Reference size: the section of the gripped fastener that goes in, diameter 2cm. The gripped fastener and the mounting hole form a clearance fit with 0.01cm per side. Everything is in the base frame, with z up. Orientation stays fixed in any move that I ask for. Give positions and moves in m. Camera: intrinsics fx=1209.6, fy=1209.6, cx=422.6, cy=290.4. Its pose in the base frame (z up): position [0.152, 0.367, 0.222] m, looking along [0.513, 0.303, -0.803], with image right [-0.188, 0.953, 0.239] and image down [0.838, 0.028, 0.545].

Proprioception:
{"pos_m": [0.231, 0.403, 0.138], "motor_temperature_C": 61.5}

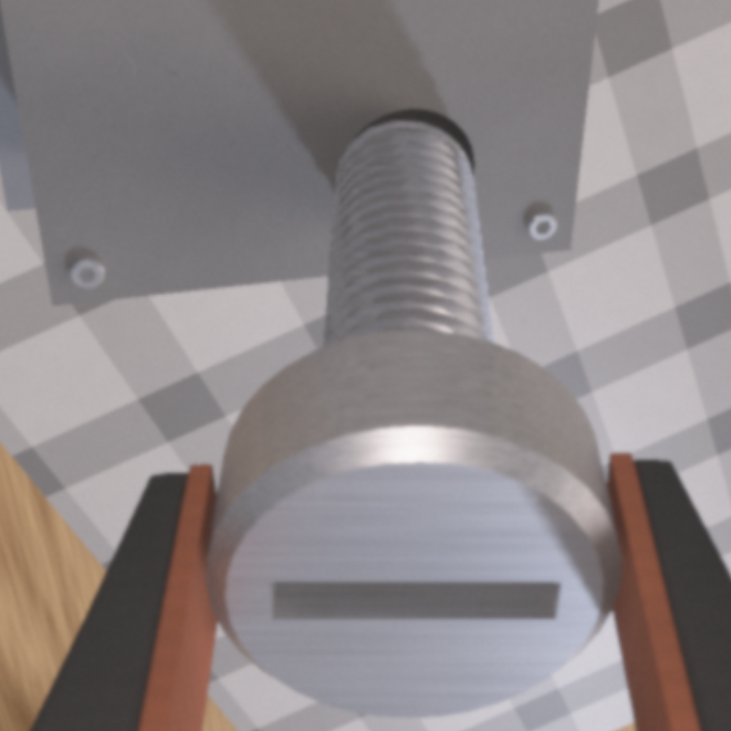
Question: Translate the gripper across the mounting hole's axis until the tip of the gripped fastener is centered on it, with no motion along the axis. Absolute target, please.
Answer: [0.231, 0.404, 0.138]
